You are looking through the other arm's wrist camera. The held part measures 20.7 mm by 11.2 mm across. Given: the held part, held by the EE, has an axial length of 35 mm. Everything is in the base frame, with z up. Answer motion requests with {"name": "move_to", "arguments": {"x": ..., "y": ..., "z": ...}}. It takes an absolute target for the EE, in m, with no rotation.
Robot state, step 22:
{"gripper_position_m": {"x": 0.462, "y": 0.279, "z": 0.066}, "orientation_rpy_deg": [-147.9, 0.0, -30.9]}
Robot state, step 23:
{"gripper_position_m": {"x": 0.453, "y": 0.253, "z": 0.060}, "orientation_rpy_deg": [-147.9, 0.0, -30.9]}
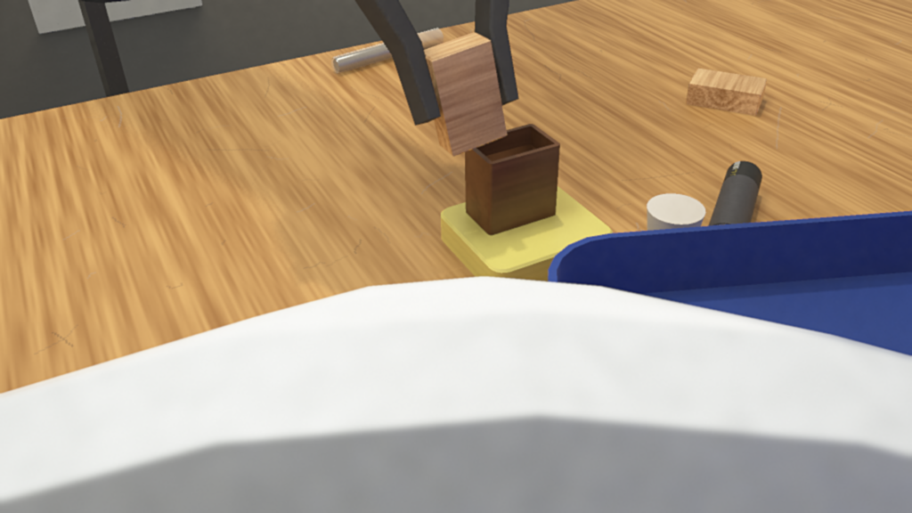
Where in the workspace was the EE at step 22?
{"x": 0.462, "y": 0.279, "z": 0.066}

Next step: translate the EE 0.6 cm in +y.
{"name": "move_to", "arguments": {"x": 0.453, "y": 0.259, "z": 0.060}}
